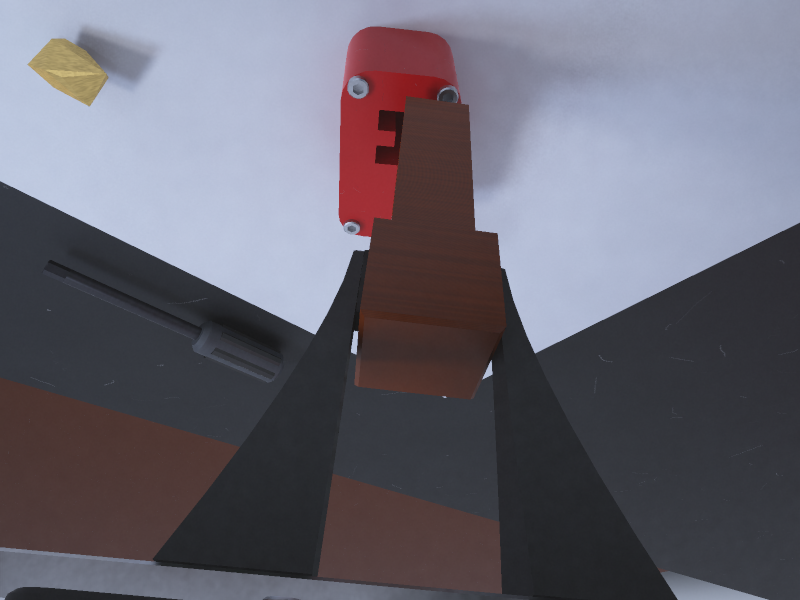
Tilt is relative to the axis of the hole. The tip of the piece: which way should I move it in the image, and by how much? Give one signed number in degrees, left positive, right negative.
4.4°

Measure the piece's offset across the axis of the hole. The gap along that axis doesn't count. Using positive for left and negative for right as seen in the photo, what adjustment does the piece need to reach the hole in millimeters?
+8.9 mm

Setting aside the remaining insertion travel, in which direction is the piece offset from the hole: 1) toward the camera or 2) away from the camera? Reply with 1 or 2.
1

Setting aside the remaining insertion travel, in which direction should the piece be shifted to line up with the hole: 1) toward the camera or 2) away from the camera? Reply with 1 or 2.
2
